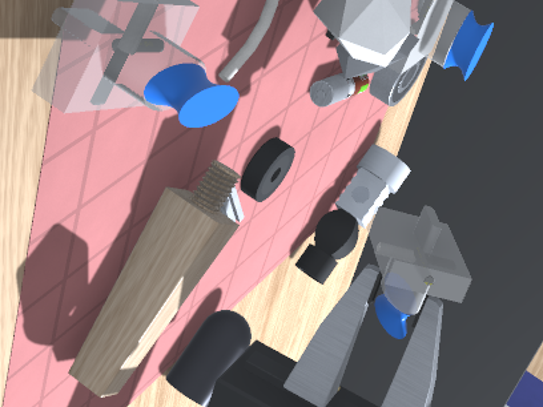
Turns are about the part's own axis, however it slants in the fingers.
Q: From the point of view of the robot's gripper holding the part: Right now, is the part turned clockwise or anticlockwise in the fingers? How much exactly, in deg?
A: 31° clockwise
